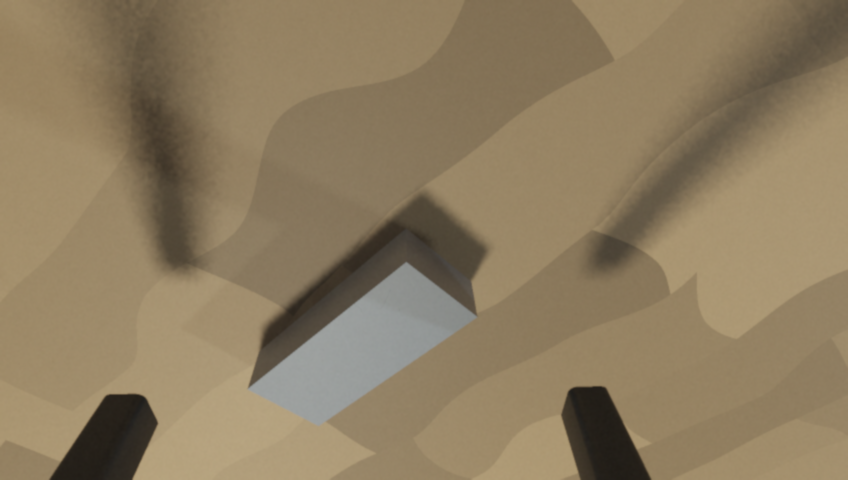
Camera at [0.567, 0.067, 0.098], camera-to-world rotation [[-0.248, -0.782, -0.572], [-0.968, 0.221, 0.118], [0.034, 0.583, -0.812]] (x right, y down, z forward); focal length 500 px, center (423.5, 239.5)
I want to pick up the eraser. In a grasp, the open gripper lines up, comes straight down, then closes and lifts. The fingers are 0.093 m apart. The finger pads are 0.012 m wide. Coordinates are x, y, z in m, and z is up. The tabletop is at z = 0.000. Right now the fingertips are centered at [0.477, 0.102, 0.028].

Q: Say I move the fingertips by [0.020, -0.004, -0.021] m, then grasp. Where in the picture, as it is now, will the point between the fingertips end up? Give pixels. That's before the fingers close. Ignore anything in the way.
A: [357, 279]

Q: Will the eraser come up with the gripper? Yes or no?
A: No

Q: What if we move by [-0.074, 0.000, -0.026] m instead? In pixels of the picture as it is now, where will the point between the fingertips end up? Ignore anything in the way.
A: [433, 468]

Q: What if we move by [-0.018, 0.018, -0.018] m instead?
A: [326, 401]

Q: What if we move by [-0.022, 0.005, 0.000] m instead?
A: [370, 461]

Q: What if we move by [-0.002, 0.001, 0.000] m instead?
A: [358, 413]

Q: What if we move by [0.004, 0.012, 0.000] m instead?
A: [304, 407]

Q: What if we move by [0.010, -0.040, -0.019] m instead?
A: [513, 280]
